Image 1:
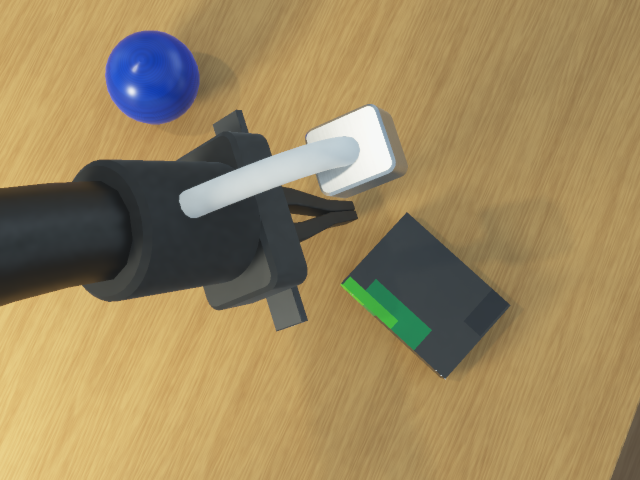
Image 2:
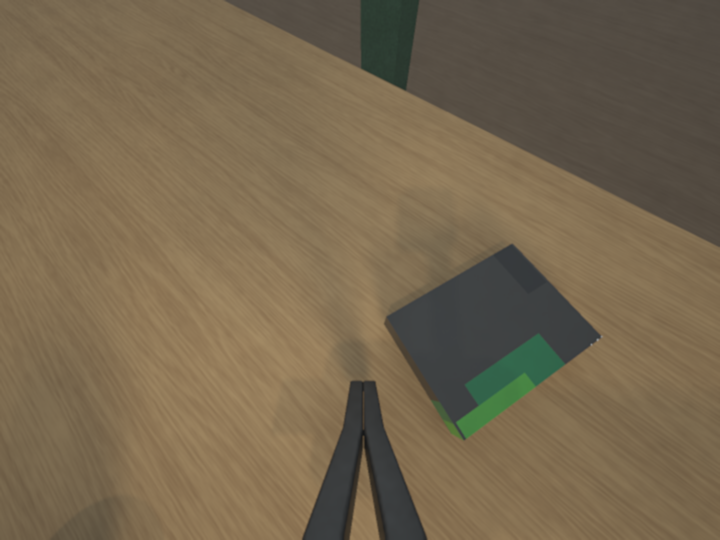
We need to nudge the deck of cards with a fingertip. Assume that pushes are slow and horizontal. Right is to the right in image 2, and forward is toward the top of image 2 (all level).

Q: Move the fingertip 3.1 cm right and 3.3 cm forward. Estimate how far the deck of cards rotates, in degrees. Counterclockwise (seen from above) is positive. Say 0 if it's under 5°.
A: -13
